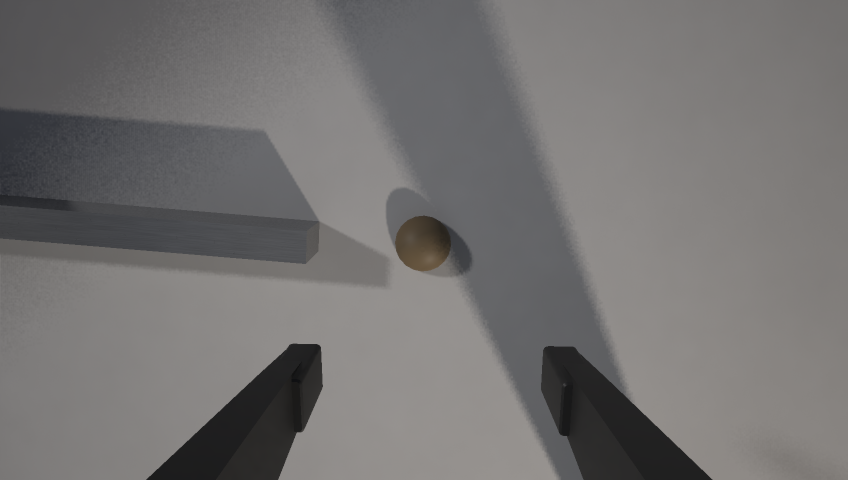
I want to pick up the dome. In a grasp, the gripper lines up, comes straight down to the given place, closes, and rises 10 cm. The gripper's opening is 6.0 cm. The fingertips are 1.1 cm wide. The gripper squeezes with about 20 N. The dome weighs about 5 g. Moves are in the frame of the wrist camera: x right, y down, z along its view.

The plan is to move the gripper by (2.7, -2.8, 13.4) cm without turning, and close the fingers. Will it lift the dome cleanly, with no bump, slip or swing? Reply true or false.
false
